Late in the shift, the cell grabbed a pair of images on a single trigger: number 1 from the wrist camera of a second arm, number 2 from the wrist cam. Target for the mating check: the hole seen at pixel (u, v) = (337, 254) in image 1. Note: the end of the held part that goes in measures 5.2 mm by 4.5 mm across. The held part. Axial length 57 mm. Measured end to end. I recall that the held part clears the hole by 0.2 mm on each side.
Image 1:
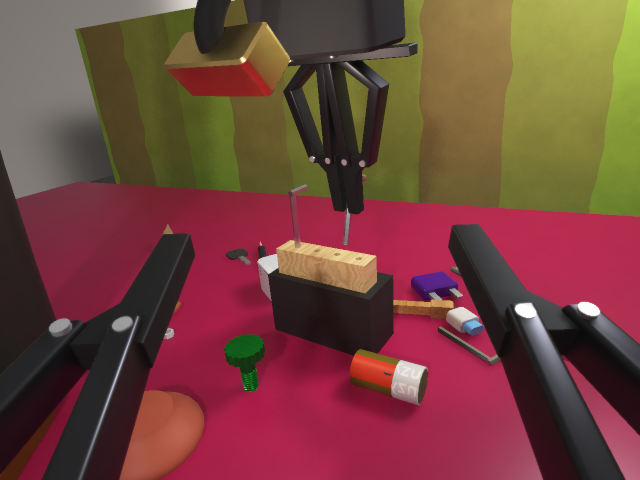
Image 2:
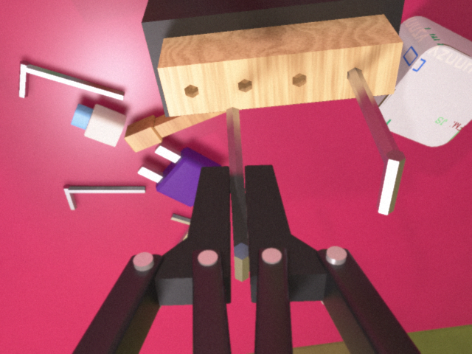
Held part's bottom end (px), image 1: [345, 244]
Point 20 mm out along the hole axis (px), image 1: [335, 231]
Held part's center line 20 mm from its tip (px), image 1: [348, 219]
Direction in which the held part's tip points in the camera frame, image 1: [-0.08, 0.99, 0.15]
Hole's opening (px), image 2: [245, 85]
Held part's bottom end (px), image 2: [232, 110]
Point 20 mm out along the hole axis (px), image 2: [248, 118]
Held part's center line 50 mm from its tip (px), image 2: [240, 241]
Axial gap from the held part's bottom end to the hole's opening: 7.5 mm
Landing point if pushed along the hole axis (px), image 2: [231, 99]
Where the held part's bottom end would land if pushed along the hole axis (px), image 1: [346, 253]

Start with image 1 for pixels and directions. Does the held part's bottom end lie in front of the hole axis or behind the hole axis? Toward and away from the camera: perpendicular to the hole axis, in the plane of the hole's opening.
Behind

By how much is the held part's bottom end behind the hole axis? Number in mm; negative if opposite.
1.5

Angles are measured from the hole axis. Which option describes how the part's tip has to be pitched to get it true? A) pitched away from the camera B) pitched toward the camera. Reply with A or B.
A

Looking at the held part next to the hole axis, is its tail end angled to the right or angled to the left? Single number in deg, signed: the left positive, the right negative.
-9

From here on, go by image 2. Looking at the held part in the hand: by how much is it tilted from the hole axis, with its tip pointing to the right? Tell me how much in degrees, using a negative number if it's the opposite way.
-1

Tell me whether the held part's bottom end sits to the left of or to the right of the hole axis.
Left
